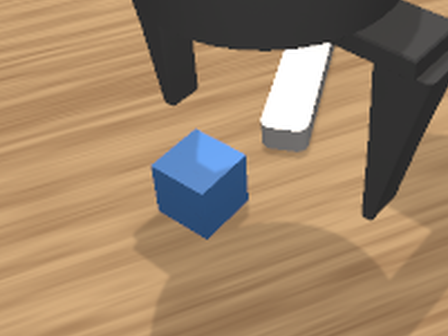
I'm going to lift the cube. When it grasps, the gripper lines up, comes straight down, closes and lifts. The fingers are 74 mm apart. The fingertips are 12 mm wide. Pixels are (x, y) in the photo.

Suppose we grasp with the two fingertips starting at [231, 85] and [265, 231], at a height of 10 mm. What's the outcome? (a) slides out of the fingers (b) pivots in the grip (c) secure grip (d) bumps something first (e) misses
a
